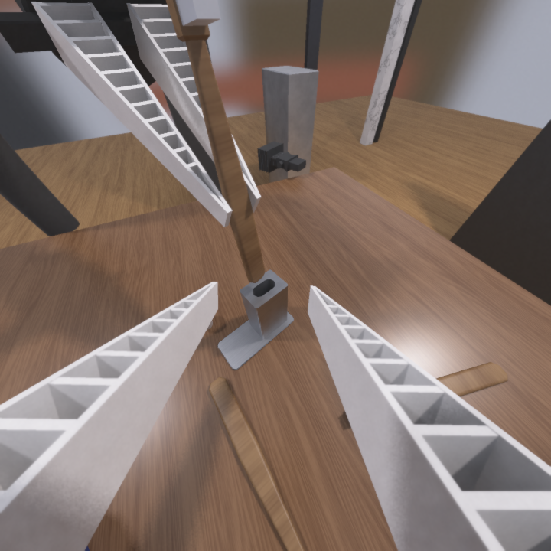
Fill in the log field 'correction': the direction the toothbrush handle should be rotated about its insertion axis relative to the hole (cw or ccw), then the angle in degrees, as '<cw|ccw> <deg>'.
cw 7

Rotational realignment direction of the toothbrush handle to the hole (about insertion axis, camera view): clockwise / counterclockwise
clockwise

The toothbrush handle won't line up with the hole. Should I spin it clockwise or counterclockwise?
Spin it 7° clockwise.

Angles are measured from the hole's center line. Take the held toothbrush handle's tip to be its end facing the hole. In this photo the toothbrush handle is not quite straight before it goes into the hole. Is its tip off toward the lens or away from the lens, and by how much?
Toward the lens, 5°

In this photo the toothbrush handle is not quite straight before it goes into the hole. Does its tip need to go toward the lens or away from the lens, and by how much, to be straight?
Away from the lens, 5°

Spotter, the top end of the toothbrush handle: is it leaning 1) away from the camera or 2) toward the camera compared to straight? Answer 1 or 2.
1

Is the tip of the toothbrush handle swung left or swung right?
It's swung right.

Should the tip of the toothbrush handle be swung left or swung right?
It should be swung left.

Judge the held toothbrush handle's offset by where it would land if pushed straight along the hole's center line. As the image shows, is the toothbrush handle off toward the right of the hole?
No

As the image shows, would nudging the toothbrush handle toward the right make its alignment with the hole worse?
No

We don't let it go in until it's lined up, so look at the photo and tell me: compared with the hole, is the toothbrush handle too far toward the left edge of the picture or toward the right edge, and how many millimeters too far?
Toward the left edge, 4 mm

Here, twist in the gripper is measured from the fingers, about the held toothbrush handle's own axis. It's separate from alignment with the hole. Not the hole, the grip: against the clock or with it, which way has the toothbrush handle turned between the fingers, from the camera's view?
against

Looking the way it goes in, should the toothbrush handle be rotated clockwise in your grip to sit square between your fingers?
Yes

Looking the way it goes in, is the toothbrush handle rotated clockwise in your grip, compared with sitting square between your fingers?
No
